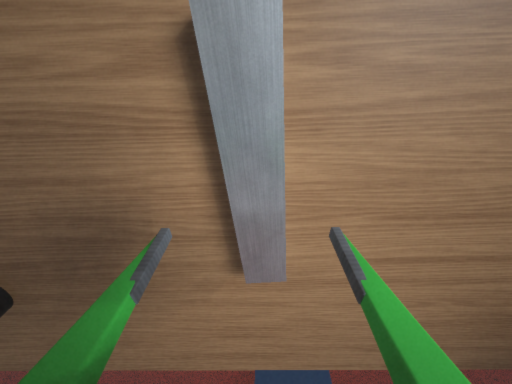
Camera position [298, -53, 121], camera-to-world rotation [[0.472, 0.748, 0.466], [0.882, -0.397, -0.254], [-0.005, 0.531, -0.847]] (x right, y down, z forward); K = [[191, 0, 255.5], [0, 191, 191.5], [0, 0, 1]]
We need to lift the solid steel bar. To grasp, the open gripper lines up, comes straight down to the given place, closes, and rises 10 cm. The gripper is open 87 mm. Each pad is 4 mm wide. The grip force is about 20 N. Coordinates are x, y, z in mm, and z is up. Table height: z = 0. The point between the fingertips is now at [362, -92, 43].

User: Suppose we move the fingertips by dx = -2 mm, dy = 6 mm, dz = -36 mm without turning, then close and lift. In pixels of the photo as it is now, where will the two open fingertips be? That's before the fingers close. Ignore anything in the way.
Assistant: [195, 190] and [320, 189]

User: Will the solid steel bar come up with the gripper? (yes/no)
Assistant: yes
